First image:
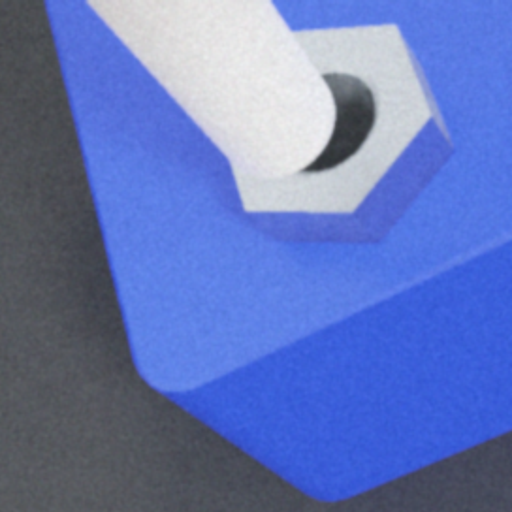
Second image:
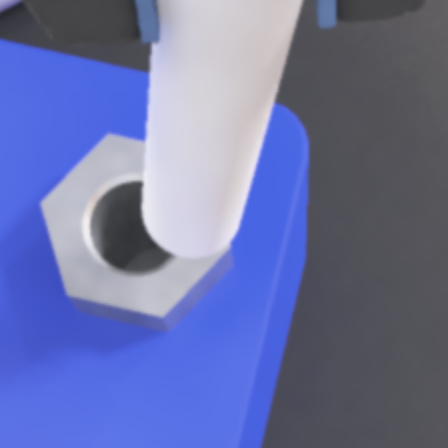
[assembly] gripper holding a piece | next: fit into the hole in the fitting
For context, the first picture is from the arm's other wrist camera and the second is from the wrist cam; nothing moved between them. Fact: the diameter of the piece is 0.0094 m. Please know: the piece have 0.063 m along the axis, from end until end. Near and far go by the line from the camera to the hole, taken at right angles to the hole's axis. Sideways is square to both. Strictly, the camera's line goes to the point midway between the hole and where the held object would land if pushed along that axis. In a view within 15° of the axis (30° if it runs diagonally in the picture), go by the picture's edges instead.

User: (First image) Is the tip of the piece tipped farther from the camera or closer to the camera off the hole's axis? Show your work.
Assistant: Tip at (277, 122)
10 mm back along its center line: (234, 67)
If it were straight, that would be at (222, 56)
The difference has a component of 14.9 px closer to the camera
At about 10.13 px/mm, that's 14.9 / 10.13 = 1.5 mm
Its top leans asin(1.5 / 10) = 9° that way, so its tip points farther from the camera
Answer: farther

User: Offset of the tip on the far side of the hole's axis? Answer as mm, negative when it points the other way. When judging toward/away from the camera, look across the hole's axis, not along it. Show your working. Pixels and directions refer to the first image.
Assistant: The first image: tip at (277, 122), hole at (320, 118)
The second image: tip at (191, 210), hole at (135, 224)
Let g be the gap along the axis, d the offset away from the first image's camera, and s the offset to the right in the first image
s ≈ -2.9 mm
In the first image it looks 1.9 mm out along the axis: 0.62 g + 0.78 d + 0.01 s = 1.9
In the second image it looks 5.5 mm across the axis (right is positive): -0.94 d + 0.33 s = 5.5
Solving: g = 11.8 mm, d = -6.9 mm
Answer: -6.9

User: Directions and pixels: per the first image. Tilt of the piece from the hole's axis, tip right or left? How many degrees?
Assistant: 1 deg left
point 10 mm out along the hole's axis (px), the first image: (273, 59)
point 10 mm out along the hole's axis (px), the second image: (122, 191)
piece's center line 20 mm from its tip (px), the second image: (207, 118)
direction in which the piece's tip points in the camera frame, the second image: [-0.15, 0.11, 0.98]
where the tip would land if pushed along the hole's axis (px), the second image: (201, 248)
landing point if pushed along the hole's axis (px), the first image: (333, 189)
